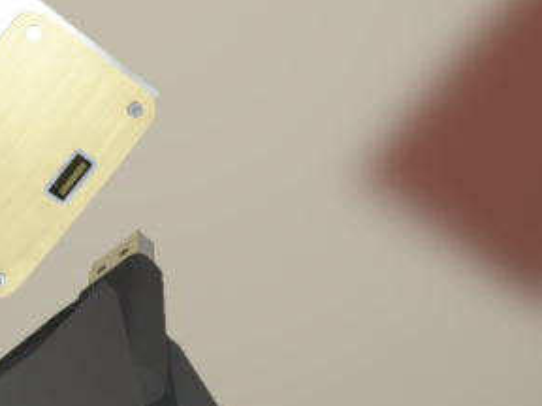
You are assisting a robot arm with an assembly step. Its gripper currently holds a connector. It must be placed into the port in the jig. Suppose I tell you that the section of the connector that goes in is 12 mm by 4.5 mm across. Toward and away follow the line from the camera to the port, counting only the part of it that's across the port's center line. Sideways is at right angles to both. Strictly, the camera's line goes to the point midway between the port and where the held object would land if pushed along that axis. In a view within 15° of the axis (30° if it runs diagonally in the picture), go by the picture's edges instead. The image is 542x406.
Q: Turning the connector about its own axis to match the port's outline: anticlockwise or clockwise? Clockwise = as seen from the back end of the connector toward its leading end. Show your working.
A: Across its leading end, its midline runs from x=114, y=247 to x=130, y=263
Matched to the port, that would run from x=112, y=248 to x=131, y=261
So it's rolled about 9° clockwise
Answer: anticlockwise

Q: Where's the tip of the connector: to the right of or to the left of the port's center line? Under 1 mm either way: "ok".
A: right

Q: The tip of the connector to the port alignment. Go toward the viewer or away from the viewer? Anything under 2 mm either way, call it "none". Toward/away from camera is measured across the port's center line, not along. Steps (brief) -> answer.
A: Leading end at x=122, y=255, port at x=70, y=177
Gap along the axis ≈ 44.6 mm
Pushed straight in, it lands at x=90, y=192
Its miss has a component of 21.4 px away from the viewer
Scale that way ≈ 3.81 px/mm
Offset = 21.4 / 3.81 = 5.6 mm
Answer: toward

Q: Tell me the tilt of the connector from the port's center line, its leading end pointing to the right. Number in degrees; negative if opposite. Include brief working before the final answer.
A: Leading end at x=122, y=255
10 mm back along its center line: x=120, y=280
If it were straight, that would be at x=132, y=275
The difference has a component of 12.9 px to the left
At about 5.86 px/mm, that's 12.9 / 5.86 = 2.2 mm
Its back end leans asin(2.2 / 10) = 13° that way, so its leading end points to the right
Answer: 13

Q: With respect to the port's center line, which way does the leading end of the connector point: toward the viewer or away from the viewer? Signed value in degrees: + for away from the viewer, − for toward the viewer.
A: 0
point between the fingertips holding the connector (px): x=117, y=327
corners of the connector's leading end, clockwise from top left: x=89, y=265, x=138, y=228, x=154, y=244, x=106, y=281
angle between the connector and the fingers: 4 deg
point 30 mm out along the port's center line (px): x=85, y=213
